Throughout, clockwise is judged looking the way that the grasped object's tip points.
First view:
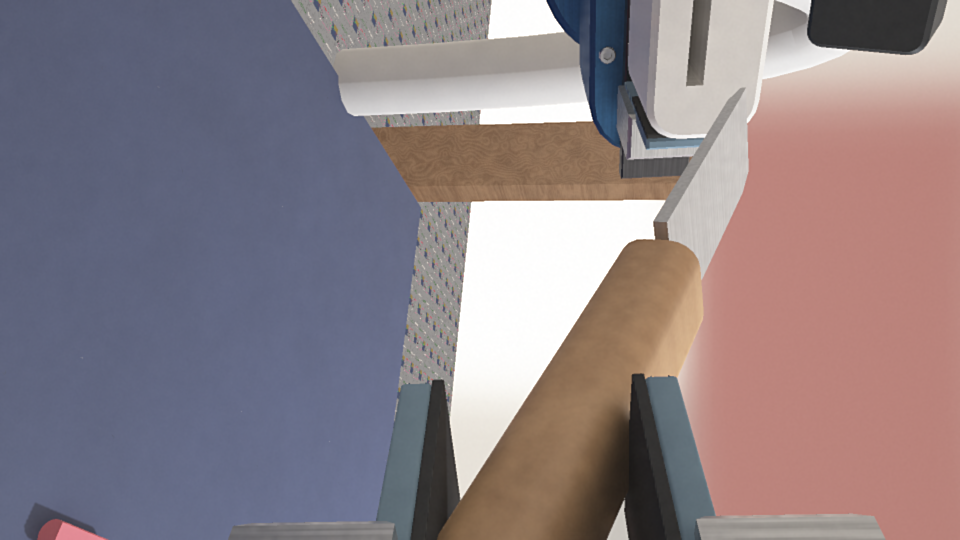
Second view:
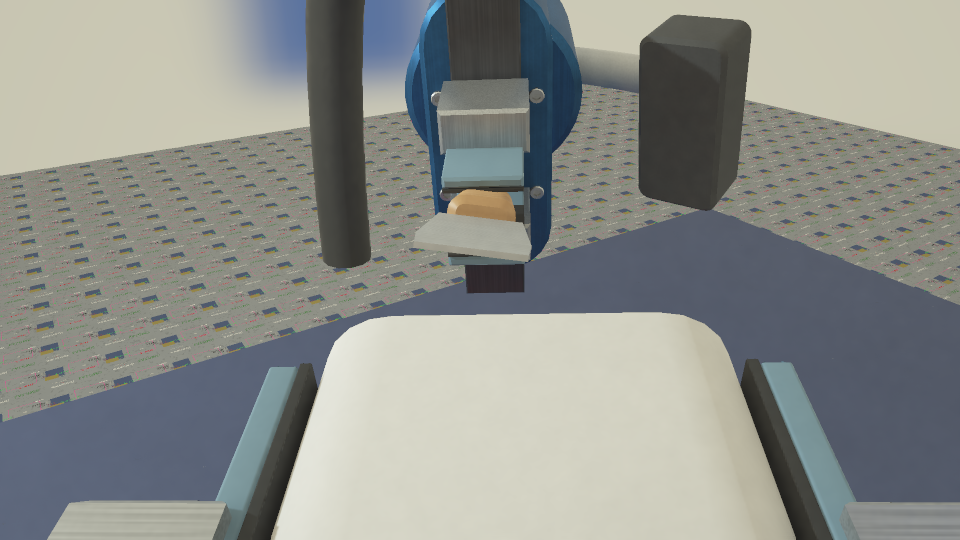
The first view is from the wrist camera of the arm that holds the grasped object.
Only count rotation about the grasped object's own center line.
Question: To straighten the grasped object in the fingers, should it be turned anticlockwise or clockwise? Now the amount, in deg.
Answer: Clockwise, 9 degrees
